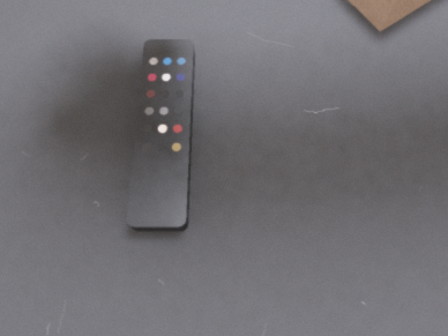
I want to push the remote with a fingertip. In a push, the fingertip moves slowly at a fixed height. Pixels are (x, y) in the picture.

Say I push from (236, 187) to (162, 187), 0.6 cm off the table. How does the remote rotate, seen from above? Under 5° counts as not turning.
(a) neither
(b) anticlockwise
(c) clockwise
c
